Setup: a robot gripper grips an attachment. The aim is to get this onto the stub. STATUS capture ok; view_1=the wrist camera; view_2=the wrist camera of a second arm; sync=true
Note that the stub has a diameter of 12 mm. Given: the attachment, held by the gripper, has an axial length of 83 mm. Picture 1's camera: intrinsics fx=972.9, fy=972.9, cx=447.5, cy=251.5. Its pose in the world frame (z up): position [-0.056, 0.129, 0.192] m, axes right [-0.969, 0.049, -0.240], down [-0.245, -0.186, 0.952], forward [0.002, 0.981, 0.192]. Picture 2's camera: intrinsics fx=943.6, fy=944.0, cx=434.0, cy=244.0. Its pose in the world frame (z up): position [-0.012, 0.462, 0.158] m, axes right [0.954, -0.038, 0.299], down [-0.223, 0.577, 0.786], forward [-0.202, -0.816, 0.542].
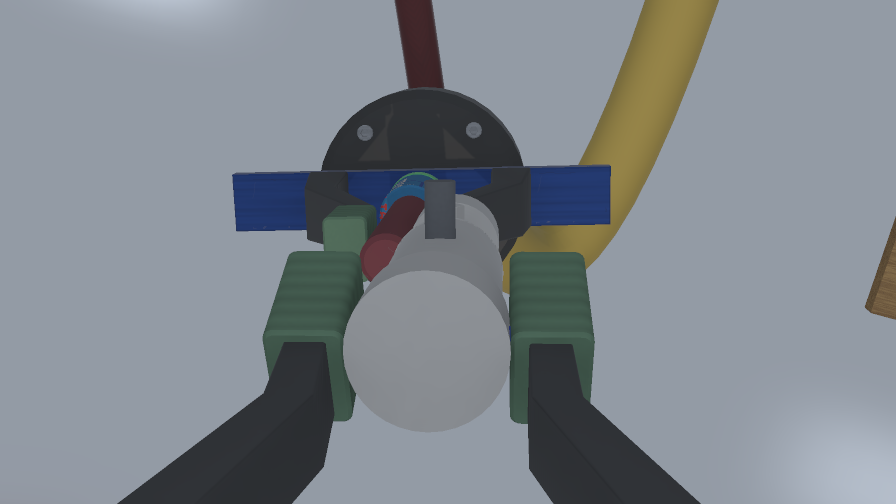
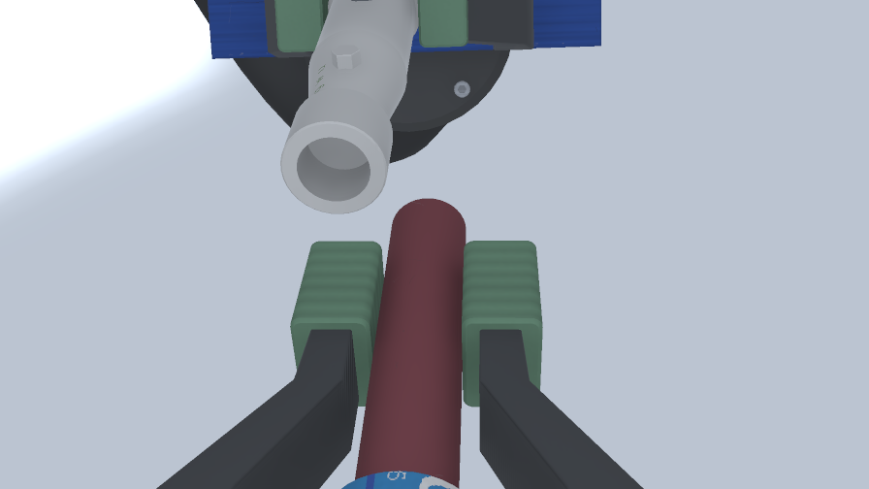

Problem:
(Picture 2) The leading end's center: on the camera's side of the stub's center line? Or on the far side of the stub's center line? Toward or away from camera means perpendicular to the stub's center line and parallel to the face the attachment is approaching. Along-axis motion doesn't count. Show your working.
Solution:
Picture 2: leading end at [333, 170], stub at [429, 226]
Picture 1: leading end at [456, 236], stub at [385, 261]
Let g be the gap along the axis, d the offset away from picture 2's camera, and s the offset to the right in picture 2
s ≈ -16.9 mm
In picture 2 it looks 7.8 mm out along the axis: 0.55 g - 0.83 d - 0.08 s = 7.8
In picture 1 it looks -11.6 mm out along the axis: 0.24 g + 0.72 d + 0.65 s = -11.6
Solving: g = 6.9 mm, d = -3.2 mm
=> Camera's side

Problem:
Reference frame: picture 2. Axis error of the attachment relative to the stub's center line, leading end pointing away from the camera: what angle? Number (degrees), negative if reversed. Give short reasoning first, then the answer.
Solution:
Leading end at [333, 170]
50 mm back along its center line: [364, 47]
If it were straight, that would be at [364, 50]
The difference has a component of 2.2 px towards the camera
At about 4.5 px/mm, that's 2.2 / 4.5 = 0.5 mm
Its rear end leans asin(0.5 / 50) = 1° that way, so its leading end points away from the camera
=> 1
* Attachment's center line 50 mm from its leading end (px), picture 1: [442, 291]
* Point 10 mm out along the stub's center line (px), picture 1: [380, 271]
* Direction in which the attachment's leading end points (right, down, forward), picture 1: [0.05, -0.19, 0.98]
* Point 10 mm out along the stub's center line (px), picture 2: [432, 193]
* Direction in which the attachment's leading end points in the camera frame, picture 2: [-0.04, 0.57, -0.82]
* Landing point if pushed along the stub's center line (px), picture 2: [327, 191]
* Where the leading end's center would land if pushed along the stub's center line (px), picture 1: [457, 230]

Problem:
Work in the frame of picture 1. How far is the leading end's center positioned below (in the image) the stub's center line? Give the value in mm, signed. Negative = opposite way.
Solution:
-7.0

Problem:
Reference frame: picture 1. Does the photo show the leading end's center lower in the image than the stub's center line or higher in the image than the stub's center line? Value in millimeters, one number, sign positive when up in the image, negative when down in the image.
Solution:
7.0
